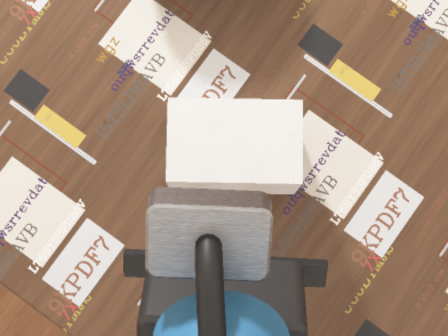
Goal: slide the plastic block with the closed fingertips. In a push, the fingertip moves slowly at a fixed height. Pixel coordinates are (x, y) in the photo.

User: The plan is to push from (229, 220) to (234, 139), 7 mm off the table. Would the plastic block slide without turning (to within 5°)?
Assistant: Yes
